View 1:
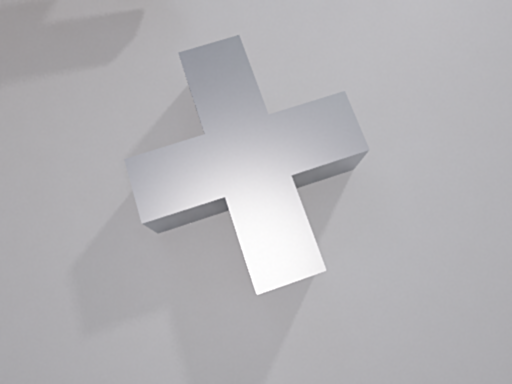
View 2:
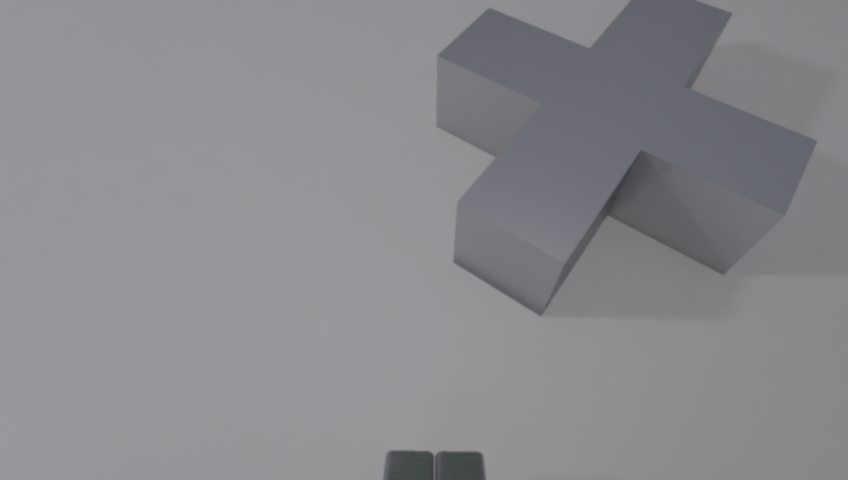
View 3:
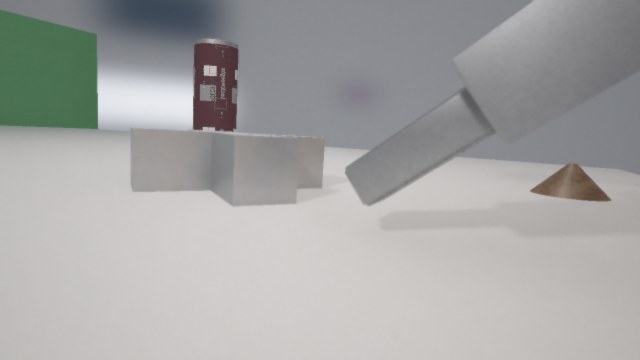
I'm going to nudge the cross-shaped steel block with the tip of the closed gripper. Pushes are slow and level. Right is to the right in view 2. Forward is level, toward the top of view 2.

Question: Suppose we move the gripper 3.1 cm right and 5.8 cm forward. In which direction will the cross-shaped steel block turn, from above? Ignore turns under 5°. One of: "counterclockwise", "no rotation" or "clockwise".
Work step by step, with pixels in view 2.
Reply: The push goes from [434, 472] to [546, 233].
In view 2, it goes mostly up.
The center of mass is at [598, 132].
The push's line passes through the center of mass.
Pushing up, through the center of mass, slides it with almost no turn.
Answer: no rotation
